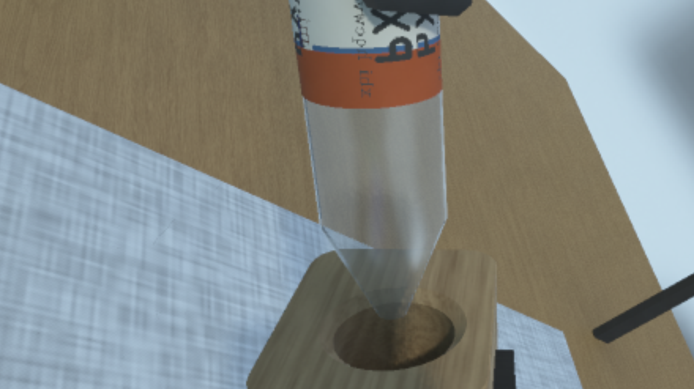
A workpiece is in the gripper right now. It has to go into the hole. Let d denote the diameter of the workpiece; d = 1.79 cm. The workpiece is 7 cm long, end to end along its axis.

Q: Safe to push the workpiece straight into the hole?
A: Yes. It's lined up and straight, so guide it straight in.
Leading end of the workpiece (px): [392, 311]
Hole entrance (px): [393, 325]
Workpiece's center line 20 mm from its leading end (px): [382, 192]
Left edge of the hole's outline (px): [331, 331]
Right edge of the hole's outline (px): [454, 318]
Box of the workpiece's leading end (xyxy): [378, 303, 407, 319]
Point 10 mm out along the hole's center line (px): [389, 269]
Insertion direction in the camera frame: [-0.01, 0.89, 0.46]
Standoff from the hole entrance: 2.5 mm
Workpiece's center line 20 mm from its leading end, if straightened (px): [382, 192]
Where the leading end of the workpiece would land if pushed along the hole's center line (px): [393, 325]
